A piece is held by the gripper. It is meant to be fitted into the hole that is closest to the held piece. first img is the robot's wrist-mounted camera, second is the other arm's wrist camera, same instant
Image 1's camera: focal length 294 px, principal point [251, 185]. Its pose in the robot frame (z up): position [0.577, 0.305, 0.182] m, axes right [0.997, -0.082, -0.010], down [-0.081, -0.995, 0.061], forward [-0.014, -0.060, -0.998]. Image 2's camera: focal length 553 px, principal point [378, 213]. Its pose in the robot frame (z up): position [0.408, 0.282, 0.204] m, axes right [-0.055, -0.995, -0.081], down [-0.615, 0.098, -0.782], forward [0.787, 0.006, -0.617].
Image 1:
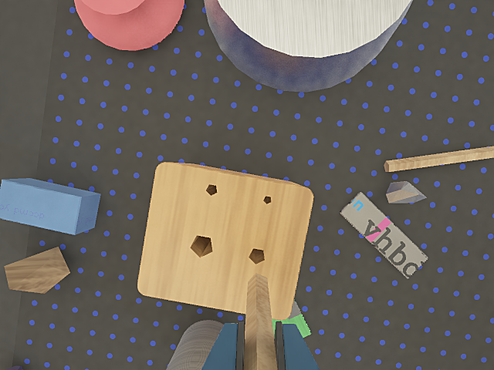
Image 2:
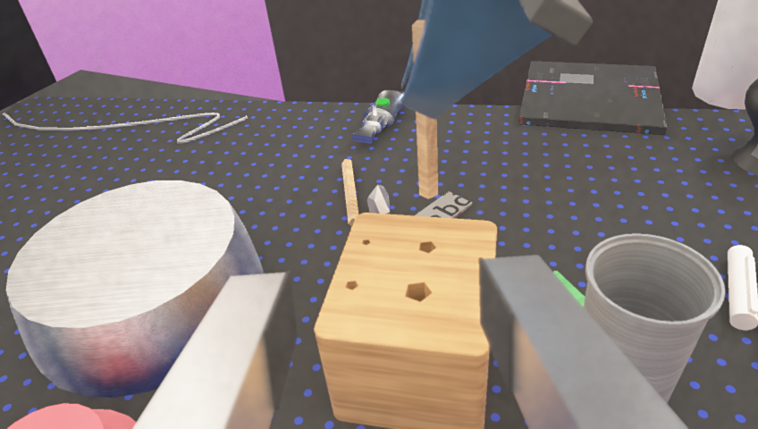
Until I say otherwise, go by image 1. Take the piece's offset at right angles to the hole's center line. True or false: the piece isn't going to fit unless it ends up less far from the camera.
True
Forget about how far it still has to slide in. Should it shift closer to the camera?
Yes
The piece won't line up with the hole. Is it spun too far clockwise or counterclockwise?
It's spun 13° too far clockwise.
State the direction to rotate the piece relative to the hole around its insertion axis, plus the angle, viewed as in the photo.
counterclockwise, 13°
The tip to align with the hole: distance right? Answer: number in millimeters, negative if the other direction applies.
-0.1
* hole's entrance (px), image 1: [257, 256]
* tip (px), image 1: [258, 282]
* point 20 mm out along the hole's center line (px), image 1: [257, 271]
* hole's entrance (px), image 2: [427, 247]
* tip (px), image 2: [428, 193]
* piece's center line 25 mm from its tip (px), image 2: [427, 135]
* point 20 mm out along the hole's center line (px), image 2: [425, 208]
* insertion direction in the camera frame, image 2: [0.08, 0.78, 0.62]
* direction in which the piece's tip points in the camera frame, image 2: [0.08, 0.78, 0.62]
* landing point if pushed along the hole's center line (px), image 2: [430, 246]
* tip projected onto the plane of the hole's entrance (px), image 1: [257, 259]
